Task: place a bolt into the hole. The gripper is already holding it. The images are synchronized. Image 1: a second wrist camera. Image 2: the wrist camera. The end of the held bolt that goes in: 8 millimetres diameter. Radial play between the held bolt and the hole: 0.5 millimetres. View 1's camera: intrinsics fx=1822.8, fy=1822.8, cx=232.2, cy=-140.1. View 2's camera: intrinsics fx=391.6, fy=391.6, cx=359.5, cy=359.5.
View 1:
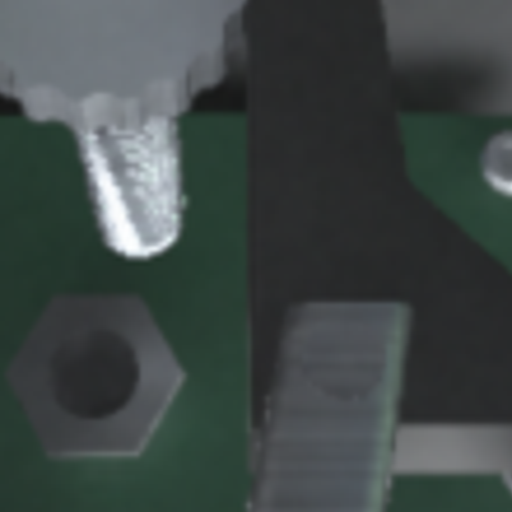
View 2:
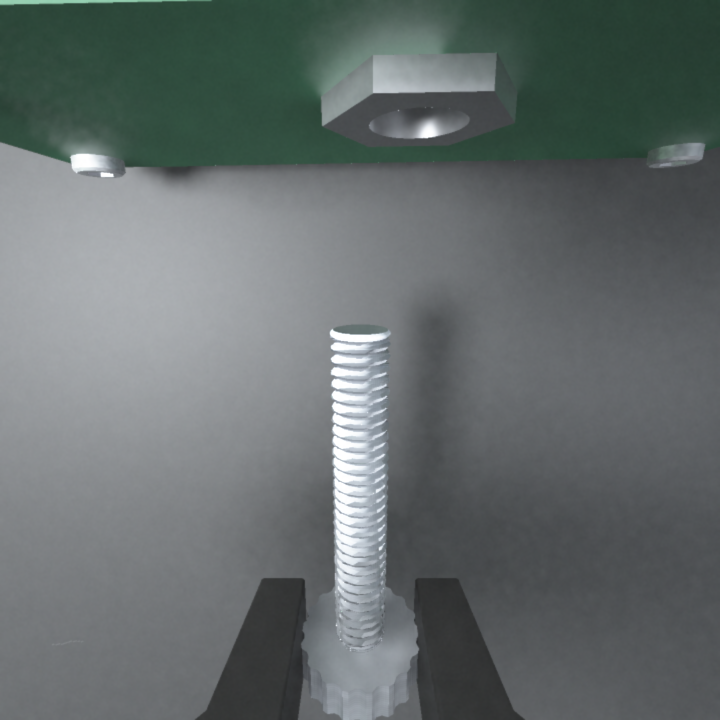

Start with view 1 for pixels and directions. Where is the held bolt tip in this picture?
[139, 213]
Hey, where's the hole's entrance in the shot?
[93, 372]
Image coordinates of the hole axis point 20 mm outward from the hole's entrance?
[74, 324]
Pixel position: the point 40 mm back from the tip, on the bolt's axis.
[114, 49]
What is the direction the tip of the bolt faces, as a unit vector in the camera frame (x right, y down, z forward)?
[0.00, 0.46, 0.89]
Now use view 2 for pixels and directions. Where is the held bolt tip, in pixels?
[360, 329]
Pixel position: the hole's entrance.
[418, 124]
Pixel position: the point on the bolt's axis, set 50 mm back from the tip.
[360, 631]
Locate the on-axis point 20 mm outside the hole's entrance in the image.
[414, 341]
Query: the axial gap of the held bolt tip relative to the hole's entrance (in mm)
20.6 mm
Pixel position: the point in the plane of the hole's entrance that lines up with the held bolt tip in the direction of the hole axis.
[357, 152]
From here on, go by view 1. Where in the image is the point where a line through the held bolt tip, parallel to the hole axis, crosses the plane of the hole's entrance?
[152, 273]
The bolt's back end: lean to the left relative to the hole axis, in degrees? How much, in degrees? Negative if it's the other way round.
-1
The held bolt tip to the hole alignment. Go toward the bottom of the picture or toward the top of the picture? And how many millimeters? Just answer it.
Down, 9.8 mm
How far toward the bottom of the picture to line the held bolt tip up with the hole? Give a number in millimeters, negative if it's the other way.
+9.8
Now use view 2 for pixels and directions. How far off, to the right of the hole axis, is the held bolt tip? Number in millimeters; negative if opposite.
-6.1
